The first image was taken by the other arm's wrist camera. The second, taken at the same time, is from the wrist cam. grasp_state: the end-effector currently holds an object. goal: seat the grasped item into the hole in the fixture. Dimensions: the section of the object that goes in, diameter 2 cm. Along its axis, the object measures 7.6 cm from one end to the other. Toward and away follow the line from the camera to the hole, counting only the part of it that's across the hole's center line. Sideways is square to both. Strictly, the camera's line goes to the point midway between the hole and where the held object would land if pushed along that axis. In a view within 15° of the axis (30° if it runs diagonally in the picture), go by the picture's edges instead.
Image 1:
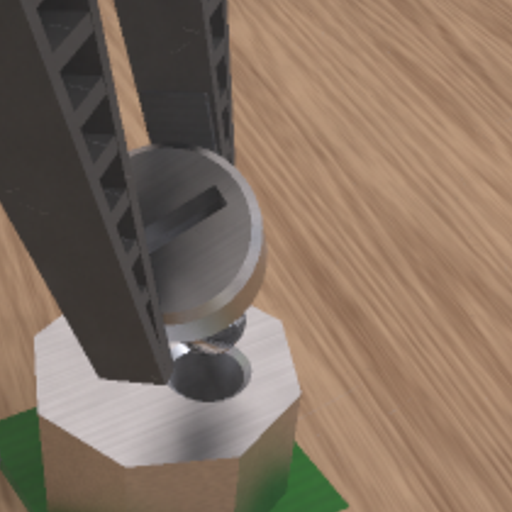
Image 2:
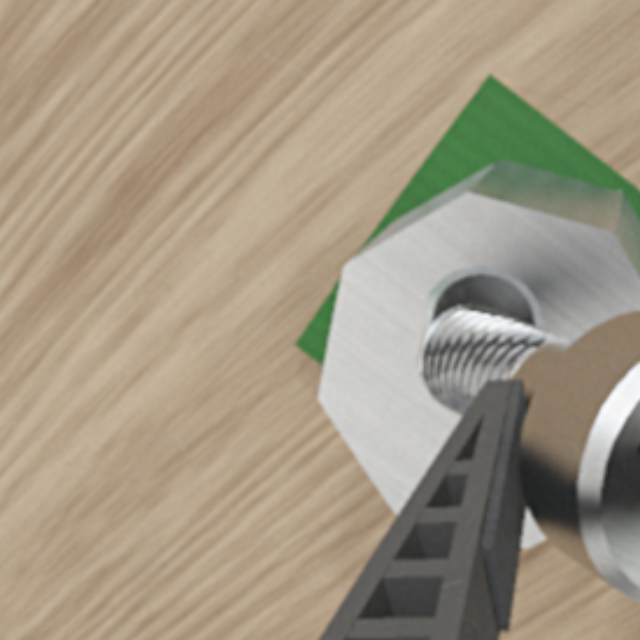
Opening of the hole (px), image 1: (207, 369)
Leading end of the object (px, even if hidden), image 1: (210, 320)
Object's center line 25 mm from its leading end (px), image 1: (198, 296)
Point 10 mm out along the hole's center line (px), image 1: (208, 343)
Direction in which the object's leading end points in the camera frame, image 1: [0.02, 0.17, 0.98]
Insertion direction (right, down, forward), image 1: [-0.12, 0.69, 0.71]
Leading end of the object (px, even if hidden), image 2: (464, 356)
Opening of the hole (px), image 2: (481, 327)
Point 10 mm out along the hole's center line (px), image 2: (473, 342)
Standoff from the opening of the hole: 18.4 mm
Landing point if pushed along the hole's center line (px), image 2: (480, 327)
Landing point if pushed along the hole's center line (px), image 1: (207, 369)
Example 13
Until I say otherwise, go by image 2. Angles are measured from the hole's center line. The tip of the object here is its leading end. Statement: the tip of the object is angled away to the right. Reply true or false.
false
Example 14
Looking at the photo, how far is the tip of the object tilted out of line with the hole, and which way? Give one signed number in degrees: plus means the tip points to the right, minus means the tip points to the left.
-27.7°
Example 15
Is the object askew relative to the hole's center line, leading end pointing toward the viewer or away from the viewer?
Away
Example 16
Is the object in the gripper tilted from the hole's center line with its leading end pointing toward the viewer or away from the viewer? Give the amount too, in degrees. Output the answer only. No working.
Away, 22.0°
